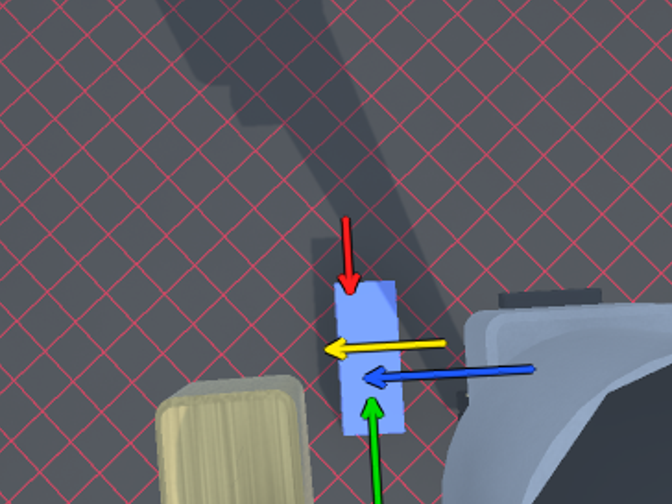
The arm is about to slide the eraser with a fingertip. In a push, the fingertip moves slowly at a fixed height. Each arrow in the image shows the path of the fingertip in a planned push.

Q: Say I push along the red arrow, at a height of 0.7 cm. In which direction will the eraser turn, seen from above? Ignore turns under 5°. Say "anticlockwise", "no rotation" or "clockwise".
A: no rotation
